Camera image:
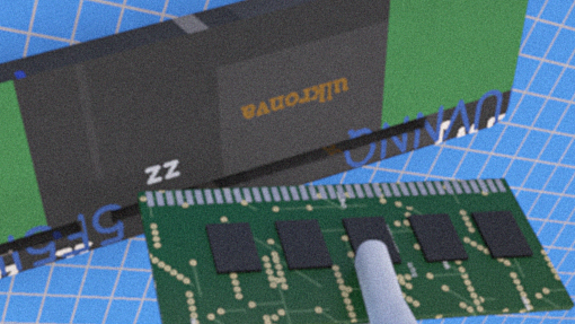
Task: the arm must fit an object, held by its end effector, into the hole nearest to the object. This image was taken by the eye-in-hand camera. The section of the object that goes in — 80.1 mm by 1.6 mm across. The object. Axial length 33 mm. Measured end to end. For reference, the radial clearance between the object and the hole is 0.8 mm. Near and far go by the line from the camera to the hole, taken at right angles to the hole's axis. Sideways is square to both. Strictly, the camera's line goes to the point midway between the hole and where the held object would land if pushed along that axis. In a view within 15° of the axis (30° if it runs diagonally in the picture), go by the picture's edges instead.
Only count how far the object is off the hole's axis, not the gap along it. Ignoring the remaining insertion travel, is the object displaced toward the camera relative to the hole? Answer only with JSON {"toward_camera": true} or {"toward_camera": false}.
{"toward_camera": true}

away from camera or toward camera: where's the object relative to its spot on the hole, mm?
toward camera, 5.8 mm

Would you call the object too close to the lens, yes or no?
Yes

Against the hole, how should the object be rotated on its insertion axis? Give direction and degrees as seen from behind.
Anticlockwise 9°

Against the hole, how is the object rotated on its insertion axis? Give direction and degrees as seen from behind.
Clockwise 9°

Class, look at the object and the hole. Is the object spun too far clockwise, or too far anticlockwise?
clockwise

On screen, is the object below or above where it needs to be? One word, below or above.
above

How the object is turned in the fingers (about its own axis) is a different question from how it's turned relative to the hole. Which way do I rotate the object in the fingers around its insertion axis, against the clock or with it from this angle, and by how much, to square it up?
Against the clock, 2°

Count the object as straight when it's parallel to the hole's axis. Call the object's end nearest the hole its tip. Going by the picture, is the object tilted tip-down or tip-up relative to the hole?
tip-up
